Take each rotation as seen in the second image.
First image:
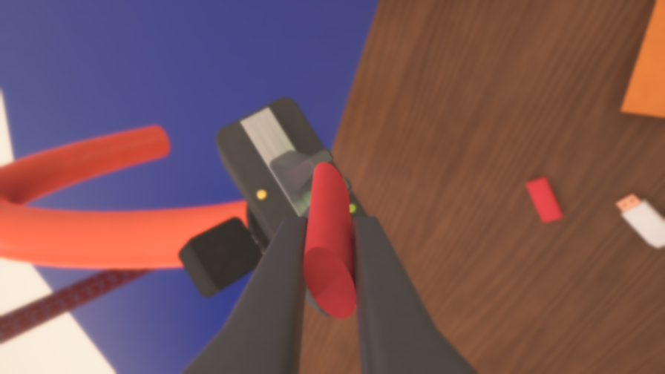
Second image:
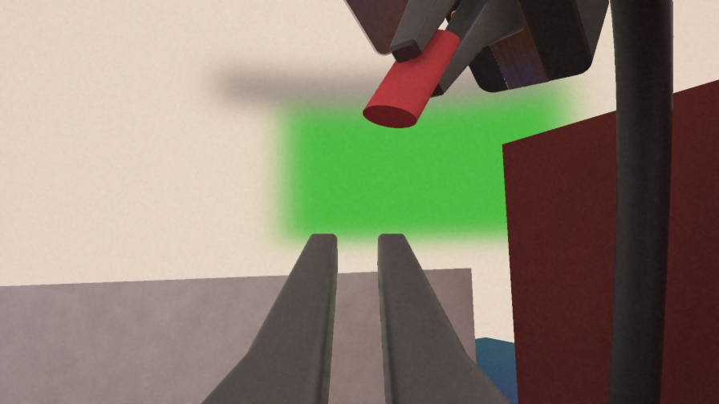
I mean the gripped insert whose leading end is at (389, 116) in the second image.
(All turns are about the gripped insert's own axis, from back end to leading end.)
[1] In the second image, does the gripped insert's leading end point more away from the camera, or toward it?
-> toward

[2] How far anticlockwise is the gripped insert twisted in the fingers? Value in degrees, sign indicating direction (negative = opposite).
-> -19
